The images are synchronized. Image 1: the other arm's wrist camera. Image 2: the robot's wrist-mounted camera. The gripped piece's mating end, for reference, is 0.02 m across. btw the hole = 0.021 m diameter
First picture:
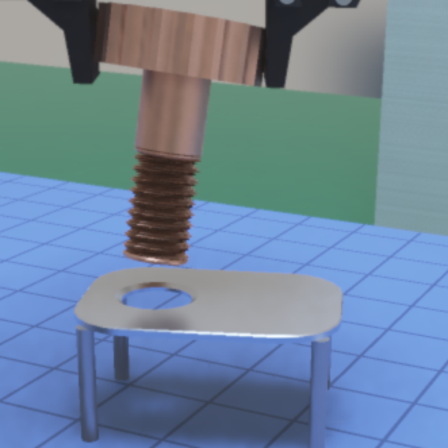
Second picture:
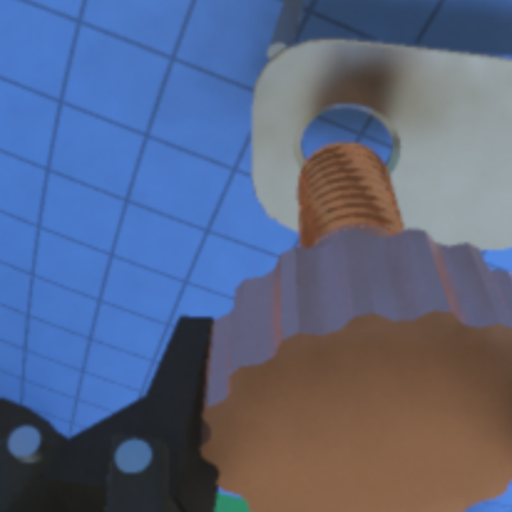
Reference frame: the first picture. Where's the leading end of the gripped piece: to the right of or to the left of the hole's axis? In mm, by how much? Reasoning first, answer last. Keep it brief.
Tip at (155, 259), hole at (156, 295)
Gap along the axis ≈ 11.3 mm
Pushed straight in, it lands at (156, 295)
Its miss has a component of 0.9 px to the left
Scale that way ≈ 3.38 px/mm
Offset = 0.9 / 3.38 = 0.3 mm
Answer: Left, 0.3 mm
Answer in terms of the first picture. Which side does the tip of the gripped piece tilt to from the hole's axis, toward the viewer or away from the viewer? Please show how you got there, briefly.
If it were straight, the gripped piece would be seen about 72° from end-on
It's seen about 80° from end-on
Its rear end leans 80 - 72 = 8° away from the viewer, so its tip points toward the viewer
Answer: Toward
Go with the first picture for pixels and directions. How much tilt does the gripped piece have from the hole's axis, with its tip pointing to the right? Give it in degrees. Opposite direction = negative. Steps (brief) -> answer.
Tip at (155, 259)
50 mm back along its center line: (176, 86)
If it were straight, that would be at (151, 86)
The difference has a component of 24.9 px to the right
At about 3.59 px/mm, that's 24.9 / 3.59 = 6.9 mm
Its rear end leans asin(6.9 / 50) = 8° that way, so its tip points to the left
Answer: -8
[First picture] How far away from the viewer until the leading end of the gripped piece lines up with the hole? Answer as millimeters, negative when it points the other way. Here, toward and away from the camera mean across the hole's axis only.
0.0
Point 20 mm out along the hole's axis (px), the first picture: (155, 230)
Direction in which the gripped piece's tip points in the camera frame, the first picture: [-0.15, 0.96, 0.23]
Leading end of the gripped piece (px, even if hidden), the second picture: (343, 180)
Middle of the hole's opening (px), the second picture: (346, 149)
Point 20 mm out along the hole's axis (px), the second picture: (342, 207)
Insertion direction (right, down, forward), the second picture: [0.00, -0.63, 0.78]
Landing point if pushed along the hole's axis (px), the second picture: (345, 149)
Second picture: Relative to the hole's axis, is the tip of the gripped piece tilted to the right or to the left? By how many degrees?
Left, 7 degrees
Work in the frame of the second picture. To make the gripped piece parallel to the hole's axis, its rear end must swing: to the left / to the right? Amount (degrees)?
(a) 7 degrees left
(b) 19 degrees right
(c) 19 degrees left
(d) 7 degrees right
a
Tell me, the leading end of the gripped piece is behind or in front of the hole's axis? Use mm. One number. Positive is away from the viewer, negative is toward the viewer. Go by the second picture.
0.1
